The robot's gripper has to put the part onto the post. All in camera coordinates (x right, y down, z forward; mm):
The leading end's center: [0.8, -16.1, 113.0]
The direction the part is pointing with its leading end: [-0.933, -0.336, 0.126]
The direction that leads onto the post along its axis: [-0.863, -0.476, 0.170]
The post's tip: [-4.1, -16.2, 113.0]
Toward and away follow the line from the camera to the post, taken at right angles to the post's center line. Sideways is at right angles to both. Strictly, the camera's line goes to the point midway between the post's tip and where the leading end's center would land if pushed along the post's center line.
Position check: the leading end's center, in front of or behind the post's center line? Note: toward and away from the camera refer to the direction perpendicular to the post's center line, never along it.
behind

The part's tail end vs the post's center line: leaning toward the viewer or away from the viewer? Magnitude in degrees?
away, 4°

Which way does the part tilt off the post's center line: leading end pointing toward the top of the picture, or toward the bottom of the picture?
down

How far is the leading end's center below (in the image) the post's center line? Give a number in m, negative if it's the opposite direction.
-0.002
